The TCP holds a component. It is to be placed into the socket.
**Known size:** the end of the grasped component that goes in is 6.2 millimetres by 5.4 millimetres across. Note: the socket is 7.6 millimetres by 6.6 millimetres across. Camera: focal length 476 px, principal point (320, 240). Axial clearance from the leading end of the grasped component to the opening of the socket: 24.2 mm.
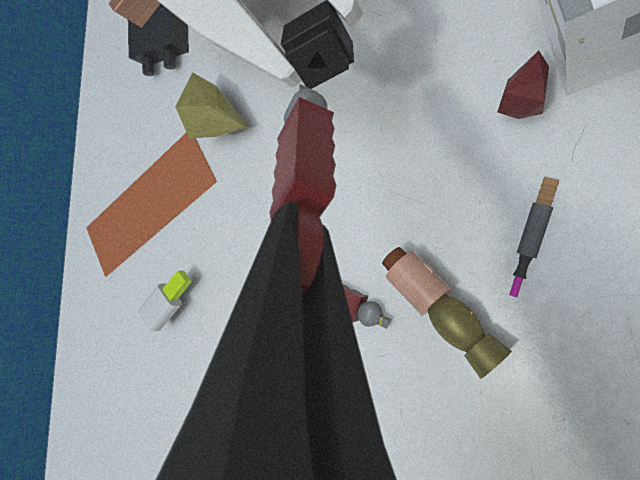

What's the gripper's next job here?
Roll the component 33° clockwise, as seen from its back end. Move the component 3 mm right and 2 mm farther from the camera. Then push it straight in.
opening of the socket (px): (317, 62)
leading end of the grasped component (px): (306, 92)
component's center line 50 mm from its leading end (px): (301, 202)
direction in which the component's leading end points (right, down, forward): [0.00, -0.74, 0.67]
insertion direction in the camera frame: [0.02, -0.72, 0.69]
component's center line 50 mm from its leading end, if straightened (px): (298, 198)
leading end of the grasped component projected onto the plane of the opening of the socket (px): (309, 56)
